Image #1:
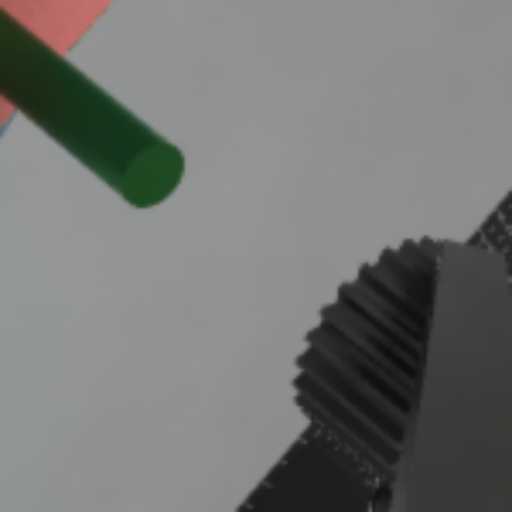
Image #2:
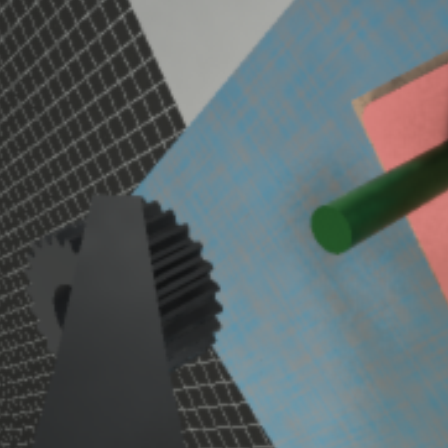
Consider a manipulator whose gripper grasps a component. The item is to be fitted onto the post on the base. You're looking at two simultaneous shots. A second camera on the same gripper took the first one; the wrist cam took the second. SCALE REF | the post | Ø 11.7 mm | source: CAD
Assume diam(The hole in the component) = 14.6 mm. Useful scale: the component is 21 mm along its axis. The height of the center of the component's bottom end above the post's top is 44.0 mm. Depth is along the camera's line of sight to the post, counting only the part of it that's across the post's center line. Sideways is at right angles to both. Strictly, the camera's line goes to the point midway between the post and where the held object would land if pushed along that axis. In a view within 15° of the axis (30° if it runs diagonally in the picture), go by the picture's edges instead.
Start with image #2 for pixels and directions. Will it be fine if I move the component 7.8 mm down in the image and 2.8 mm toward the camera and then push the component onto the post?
Yes. It's already straight, so go ahead.
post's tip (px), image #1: [154, 176]
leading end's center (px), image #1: [377, 330]
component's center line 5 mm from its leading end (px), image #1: [400, 349]
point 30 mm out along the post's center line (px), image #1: [280, 279]
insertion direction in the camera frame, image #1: [-0.74, -0.57, 0.35]
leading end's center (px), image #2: [162, 277]
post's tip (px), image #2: [330, 230]
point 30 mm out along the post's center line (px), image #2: [238, 281]
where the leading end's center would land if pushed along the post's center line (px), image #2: [306, 203]
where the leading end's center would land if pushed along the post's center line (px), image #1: [192, 181]

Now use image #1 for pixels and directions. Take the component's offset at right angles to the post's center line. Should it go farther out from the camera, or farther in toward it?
Farther in toward the camera, 7.6 mm.
